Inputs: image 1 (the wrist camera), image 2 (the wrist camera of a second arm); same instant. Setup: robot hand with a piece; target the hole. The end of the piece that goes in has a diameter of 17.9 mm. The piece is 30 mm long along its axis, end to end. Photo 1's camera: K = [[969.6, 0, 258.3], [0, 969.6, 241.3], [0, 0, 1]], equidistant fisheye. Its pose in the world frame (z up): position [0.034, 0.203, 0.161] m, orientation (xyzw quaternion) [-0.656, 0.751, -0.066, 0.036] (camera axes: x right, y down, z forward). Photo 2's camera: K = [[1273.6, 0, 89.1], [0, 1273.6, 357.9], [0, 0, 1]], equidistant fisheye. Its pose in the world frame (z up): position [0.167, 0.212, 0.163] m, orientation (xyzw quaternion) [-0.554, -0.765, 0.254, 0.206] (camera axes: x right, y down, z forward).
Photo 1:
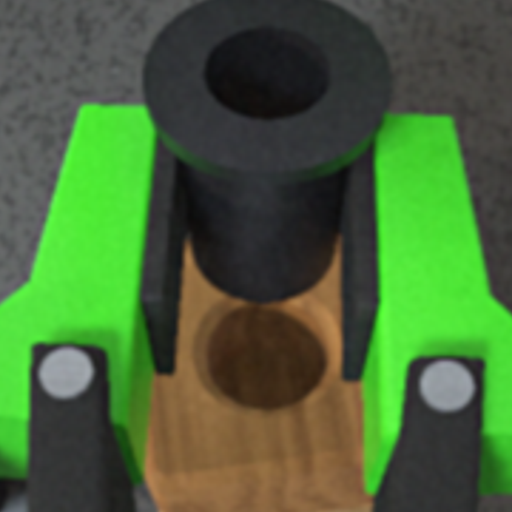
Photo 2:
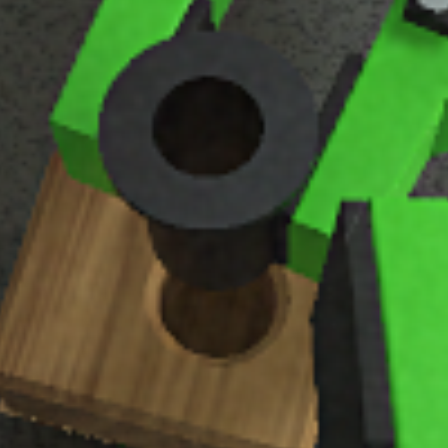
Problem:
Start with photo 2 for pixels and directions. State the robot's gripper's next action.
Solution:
It's lined up and straight, so guide it straight in.
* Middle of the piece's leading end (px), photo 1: [263, 239]
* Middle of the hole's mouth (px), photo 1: [267, 348]
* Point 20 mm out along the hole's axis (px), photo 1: [263, 279]
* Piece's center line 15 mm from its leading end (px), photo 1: [265, 163]
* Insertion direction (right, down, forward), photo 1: [0.03, 0.54, 0.84]
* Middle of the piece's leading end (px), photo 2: [217, 225]
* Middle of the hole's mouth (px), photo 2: [217, 296]
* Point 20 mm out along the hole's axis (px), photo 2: [218, 252]
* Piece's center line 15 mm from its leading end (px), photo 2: [212, 179]
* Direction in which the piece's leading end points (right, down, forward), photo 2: [0.13, 0.27, 0.96]
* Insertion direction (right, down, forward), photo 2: [0.09, 0.25, 0.96]
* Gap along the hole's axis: 29.9 mm
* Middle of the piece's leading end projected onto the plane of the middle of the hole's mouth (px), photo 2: [216, 295]
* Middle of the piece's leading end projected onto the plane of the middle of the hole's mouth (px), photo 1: [268, 349]
